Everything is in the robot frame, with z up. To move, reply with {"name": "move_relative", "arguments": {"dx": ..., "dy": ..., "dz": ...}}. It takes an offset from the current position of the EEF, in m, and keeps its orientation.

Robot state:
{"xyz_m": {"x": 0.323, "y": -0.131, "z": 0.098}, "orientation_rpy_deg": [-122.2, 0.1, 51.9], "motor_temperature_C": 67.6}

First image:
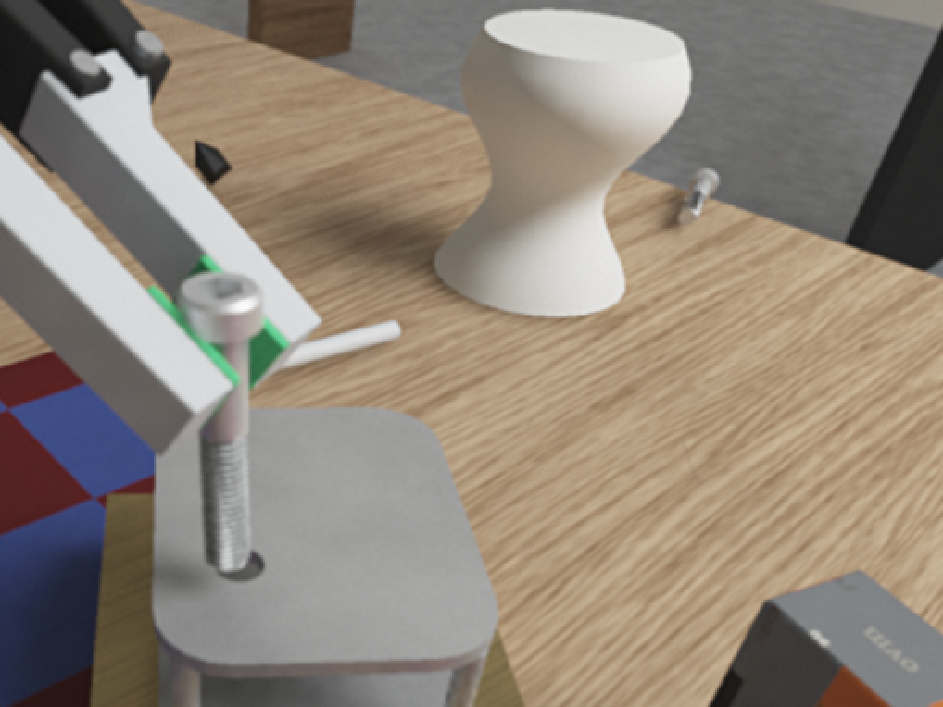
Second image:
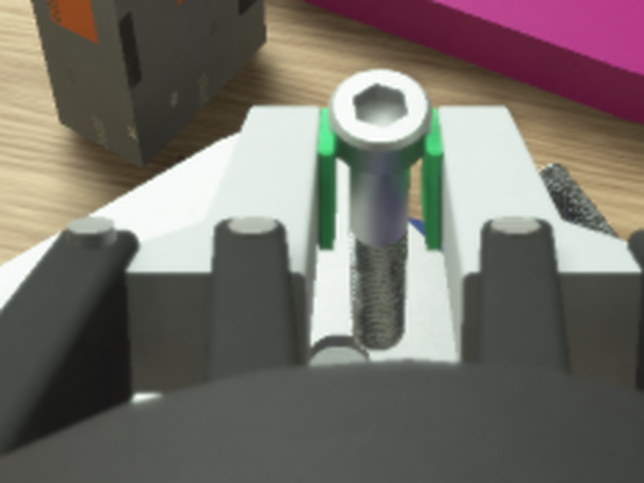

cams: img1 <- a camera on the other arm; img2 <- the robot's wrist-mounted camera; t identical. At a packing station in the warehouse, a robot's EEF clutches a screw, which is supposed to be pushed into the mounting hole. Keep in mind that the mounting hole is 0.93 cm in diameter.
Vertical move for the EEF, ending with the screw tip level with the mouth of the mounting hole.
{"name": "move_relative", "arguments": {"dx": 0.000, "dy": 0.000, "dz": -0.006}}

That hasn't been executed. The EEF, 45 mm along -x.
{"name": "move_relative", "arguments": {"dx": -0.045, "dy": 0.000, "dz": 0.000}}

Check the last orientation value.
[-122.2, 0.1, 51.9]
